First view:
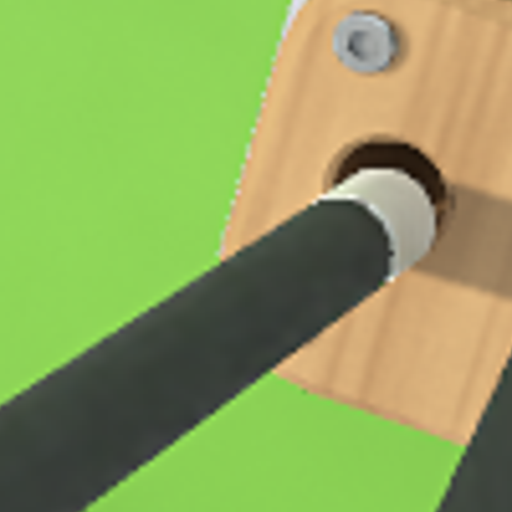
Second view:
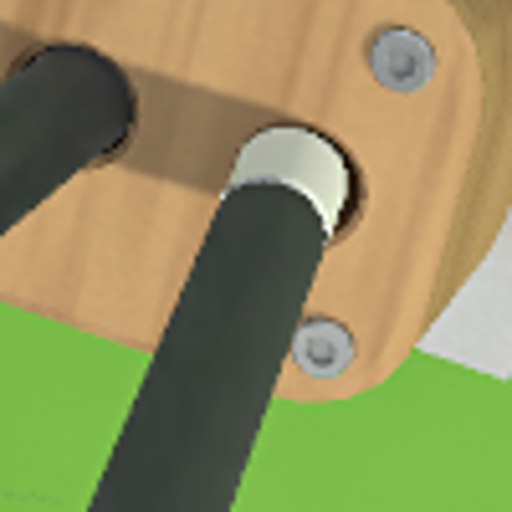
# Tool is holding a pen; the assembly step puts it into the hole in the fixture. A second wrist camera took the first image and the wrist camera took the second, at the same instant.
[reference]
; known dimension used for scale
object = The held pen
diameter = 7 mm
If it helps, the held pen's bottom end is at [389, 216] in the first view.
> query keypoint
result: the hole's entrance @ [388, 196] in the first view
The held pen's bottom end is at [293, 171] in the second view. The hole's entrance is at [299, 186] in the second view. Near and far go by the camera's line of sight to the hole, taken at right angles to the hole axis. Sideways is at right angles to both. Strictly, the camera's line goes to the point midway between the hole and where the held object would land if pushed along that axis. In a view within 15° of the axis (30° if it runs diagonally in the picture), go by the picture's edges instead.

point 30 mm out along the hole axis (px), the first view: [285, 363]
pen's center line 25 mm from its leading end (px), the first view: [257, 307]
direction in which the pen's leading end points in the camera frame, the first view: [0.12, -0.30, 0.94]
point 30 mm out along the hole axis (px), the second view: [157, 330]
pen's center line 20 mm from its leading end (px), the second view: [243, 298]
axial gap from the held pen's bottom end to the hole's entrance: 0.05 cm
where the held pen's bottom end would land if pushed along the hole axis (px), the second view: [296, 169]
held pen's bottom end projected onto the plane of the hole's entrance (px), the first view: [391, 213]

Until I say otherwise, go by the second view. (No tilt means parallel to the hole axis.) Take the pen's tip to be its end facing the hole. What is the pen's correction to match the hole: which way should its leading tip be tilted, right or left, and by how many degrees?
Right, 6 degrees

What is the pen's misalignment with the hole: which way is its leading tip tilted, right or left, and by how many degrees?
Left, 6 degrees

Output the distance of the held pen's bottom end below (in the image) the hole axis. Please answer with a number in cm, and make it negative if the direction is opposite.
-0.12

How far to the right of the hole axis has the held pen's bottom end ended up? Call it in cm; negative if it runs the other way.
-0.01

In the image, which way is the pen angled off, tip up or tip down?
Tip up

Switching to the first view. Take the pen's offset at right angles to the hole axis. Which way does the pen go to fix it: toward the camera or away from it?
Toward the camera, 0.9 mm.

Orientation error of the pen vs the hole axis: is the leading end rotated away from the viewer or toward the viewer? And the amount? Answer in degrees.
2° away

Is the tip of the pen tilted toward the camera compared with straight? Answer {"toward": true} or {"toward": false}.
{"toward": false}
